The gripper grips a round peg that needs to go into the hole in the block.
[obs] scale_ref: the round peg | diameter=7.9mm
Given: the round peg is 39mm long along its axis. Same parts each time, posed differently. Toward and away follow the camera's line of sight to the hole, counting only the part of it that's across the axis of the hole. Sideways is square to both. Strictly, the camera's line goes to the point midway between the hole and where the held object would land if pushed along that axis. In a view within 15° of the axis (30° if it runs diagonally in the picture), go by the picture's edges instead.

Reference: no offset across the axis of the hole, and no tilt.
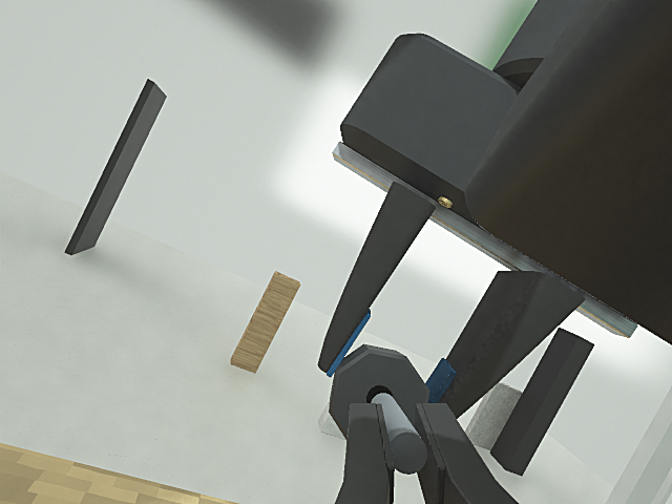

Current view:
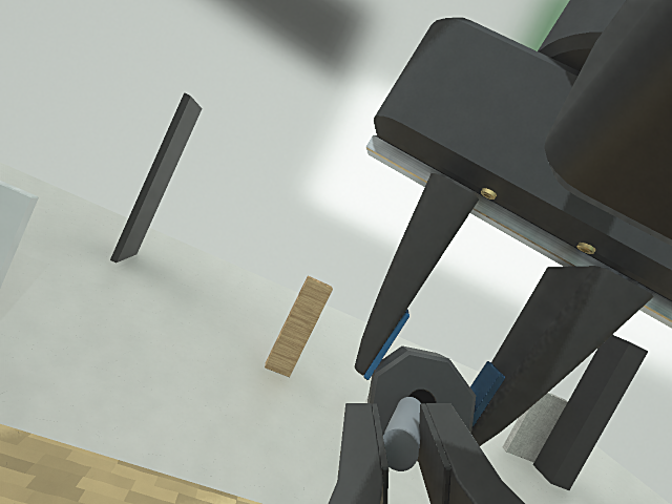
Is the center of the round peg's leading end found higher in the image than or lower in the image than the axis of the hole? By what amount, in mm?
Lower, 1 mm

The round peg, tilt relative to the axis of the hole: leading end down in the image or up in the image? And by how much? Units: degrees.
Down, 1.4 degrees
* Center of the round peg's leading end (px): (410, 410)
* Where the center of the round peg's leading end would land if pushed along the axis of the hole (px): (409, 408)

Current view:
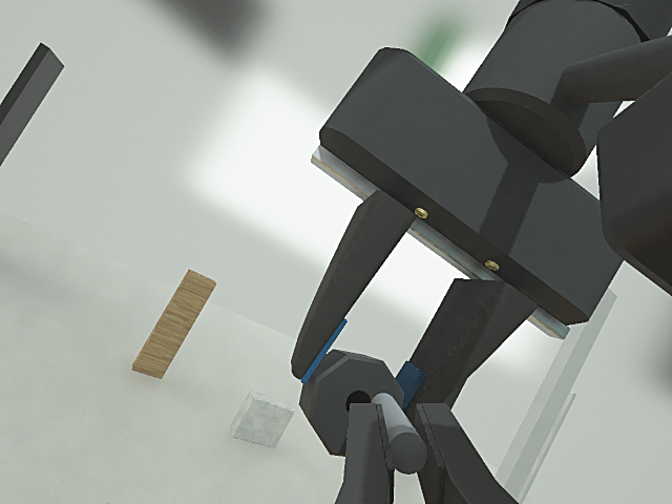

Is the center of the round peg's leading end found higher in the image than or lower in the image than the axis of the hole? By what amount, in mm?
Higher, 2 mm

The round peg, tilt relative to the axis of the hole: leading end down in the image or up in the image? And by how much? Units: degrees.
Up, 0.1 degrees
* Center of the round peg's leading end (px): (383, 406)
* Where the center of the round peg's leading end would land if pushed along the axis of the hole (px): (371, 398)

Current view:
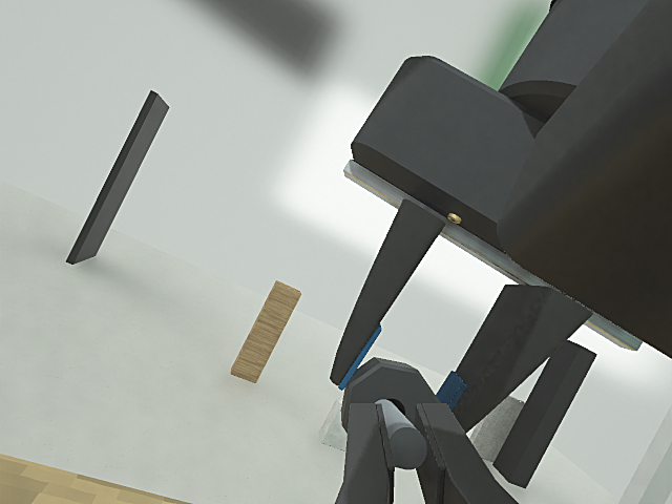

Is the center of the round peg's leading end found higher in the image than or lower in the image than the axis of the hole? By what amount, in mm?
Higher, 3 mm

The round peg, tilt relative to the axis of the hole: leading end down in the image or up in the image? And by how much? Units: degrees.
Down, 2.7 degrees
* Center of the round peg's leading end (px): (383, 413)
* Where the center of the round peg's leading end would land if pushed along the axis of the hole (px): (379, 404)

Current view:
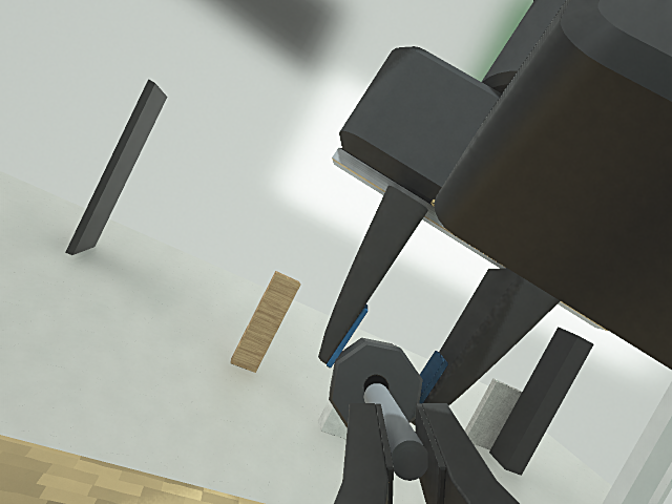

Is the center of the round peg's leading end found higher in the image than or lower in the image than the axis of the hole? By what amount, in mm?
Higher, 1 mm

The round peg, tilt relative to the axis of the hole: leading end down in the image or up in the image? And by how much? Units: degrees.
Up, 6.5 degrees
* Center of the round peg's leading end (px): (376, 396)
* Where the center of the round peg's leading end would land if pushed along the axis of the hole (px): (371, 385)

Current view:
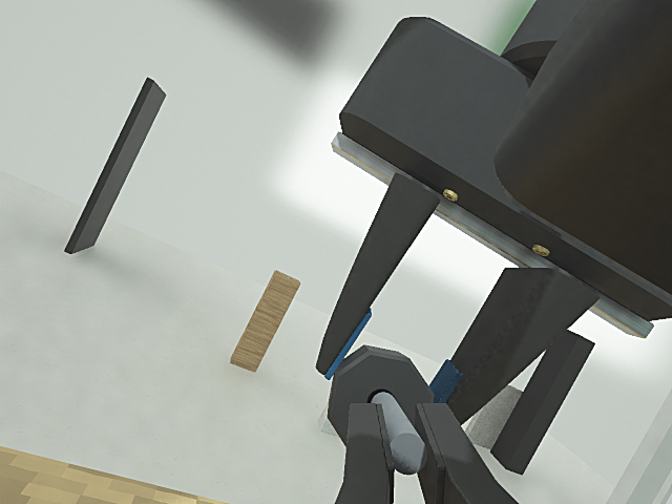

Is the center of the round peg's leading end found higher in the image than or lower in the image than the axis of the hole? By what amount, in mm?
0 mm

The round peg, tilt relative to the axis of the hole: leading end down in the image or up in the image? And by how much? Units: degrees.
Up, 0.4 degrees
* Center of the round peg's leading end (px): (383, 405)
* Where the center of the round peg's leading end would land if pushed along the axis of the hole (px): (382, 404)

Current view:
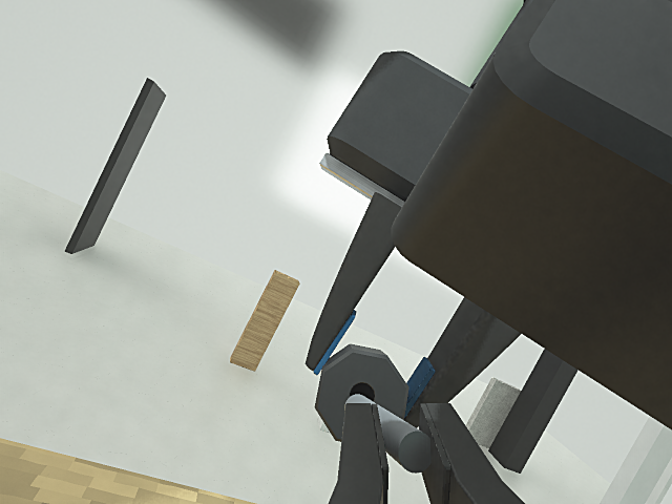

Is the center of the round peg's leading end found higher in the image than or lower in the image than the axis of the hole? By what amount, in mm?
Higher, 1 mm

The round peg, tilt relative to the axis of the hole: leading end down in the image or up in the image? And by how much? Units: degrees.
Down, 0.6 degrees
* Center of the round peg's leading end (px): (357, 407)
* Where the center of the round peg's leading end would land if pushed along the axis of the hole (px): (354, 394)

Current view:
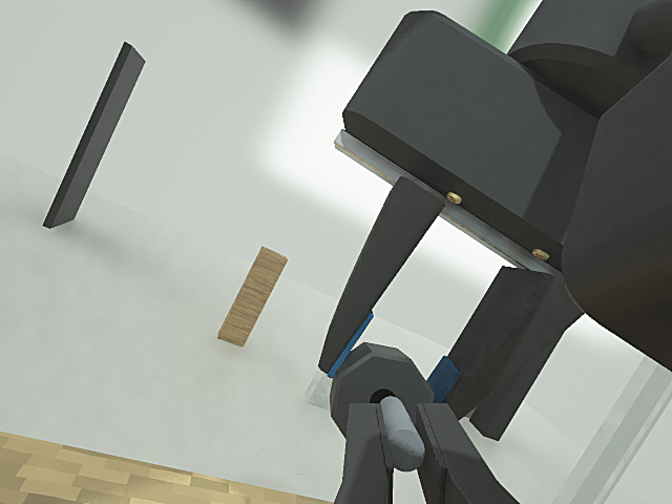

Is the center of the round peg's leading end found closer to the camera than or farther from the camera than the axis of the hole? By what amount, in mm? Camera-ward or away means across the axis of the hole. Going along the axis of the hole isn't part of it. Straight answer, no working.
Farther, 1 mm

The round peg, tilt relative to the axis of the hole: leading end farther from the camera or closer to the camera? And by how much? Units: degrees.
Farther, 8.5 degrees
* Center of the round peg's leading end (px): (391, 410)
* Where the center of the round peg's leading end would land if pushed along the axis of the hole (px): (387, 403)
